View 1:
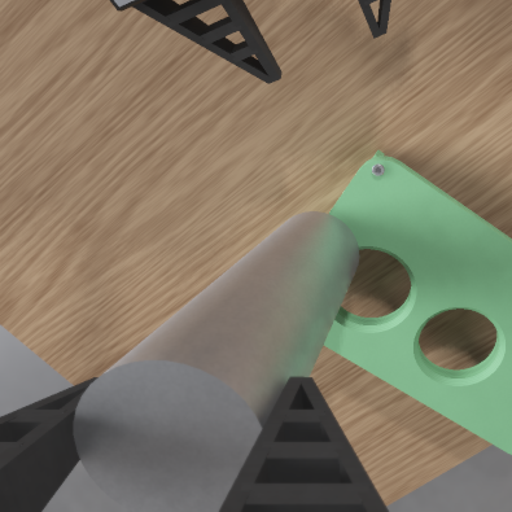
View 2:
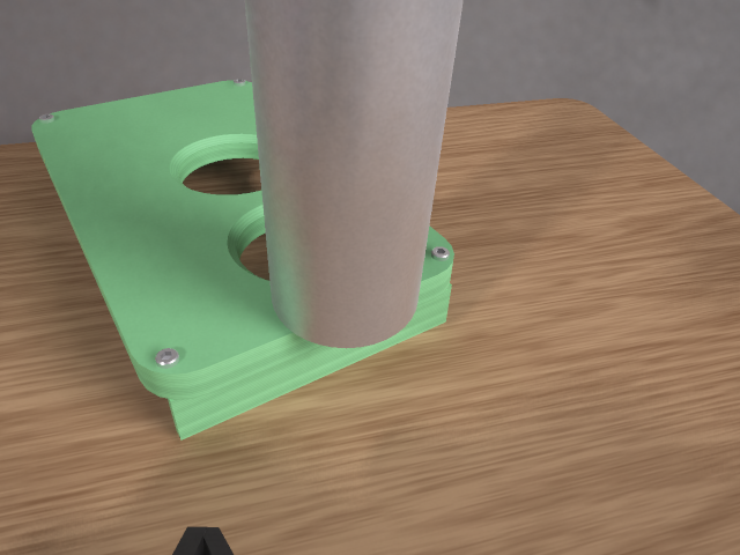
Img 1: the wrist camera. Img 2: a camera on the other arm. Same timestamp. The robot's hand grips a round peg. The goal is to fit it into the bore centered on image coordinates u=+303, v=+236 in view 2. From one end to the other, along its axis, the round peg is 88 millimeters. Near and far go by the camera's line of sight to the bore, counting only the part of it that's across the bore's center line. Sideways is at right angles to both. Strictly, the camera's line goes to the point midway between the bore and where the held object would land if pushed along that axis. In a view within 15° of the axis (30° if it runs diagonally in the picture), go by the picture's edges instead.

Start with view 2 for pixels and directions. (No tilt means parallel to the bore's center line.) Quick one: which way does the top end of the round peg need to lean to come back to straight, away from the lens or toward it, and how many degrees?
Away from the lens, 4°
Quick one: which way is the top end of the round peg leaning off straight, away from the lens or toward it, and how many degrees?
Toward the lens, 4°
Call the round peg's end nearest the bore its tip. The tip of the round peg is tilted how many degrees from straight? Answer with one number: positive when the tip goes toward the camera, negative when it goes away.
-4°
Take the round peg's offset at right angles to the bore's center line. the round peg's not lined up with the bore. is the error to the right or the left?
to the right
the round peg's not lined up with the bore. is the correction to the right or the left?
to the left
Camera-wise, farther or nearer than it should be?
Nearer
